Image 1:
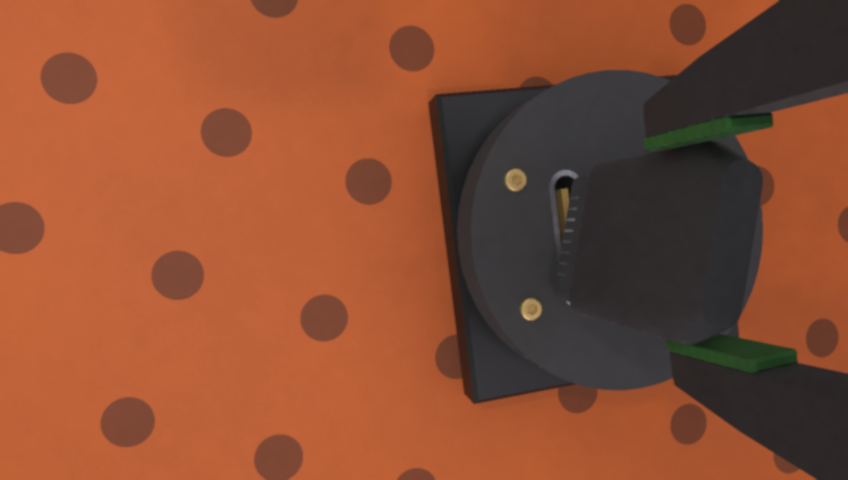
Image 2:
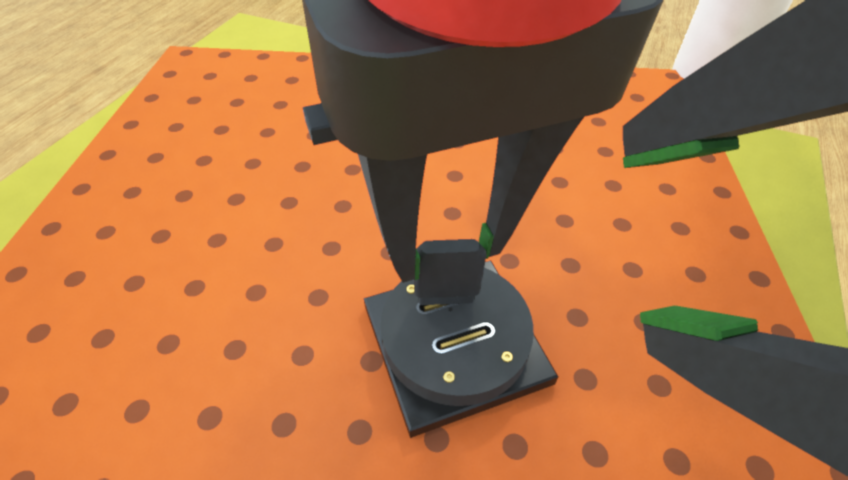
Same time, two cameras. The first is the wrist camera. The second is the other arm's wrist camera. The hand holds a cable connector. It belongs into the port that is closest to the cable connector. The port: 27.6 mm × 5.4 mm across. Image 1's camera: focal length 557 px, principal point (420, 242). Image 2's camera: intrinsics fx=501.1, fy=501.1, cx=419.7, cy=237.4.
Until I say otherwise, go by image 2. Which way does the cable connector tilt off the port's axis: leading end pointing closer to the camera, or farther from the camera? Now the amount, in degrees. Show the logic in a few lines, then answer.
Leading end at (446, 299)
30 mm back along its center line: (448, 264)
If it were straight, that would be at (449, 261)
The difference has a component of 3.2 px closer to the camera
At about 1.81 px/mm, that's 3.2 / 1.81 = 1.8 mm
Its tail end leans asin(1.8 / 30) = 3° that way, so its leading end points farther from the camera
Answer: Farther, 3°
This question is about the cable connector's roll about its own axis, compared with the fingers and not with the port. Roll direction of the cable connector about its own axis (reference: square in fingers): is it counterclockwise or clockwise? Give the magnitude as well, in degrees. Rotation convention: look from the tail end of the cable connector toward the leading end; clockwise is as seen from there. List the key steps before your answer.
Across its leading end, its midline runs from (418, 301) to (474, 298)
Square in the fingers, that would run from (420, 308) to (471, 291)
So it's rolled about 17° clockwise
Answer: Clockwise, 17°
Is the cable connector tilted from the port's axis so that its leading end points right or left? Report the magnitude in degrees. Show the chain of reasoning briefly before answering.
Leading end at (446, 299)
30 mm back along its center line: (448, 264)
If it were straight, that would be at (449, 261)
The difference has a component of 0.1 px right
At about 2.3 px/mm, that's 0.1 / 2.3 = 0.0 mm
Its tail end leans asin(0.0 / 30) = 0° that way
Answer: 0°
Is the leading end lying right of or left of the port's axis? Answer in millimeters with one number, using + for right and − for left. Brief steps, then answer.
Leading end at (446, 299), port at (446, 300)
Gap along the axis ≈ 0.5 mm
Pushed straight in, it lands at (446, 300)
Its miss has a component of 0.2 px right
Scale that way ≈ 2.07 px/mm
Offset = 0.2 / 2.07 = 0.1 mm
Answer: 0.1
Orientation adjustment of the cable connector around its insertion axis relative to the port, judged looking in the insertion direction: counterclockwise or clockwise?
counterclockwise
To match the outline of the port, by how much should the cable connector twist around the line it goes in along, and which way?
Anticlockwise, 17°.
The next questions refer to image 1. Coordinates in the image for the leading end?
(573, 238)
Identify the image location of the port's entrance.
(571, 238)
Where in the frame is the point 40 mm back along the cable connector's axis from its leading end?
(712, 243)
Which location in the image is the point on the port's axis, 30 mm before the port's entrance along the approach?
(655, 239)
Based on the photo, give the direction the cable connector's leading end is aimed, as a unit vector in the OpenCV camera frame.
[-0.25, -0.03, 0.97]
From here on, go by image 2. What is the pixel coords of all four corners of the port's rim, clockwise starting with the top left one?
(418, 304), (469, 288), (474, 296), (421, 313)
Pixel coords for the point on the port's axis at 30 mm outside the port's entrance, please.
(448, 262)
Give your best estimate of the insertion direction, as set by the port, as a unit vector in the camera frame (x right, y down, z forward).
[0.00, 0.65, 0.76]
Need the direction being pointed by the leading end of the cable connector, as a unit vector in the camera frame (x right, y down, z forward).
[0.01, 0.61, 0.79]
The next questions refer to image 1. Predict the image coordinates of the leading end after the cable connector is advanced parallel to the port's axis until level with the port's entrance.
(571, 238)
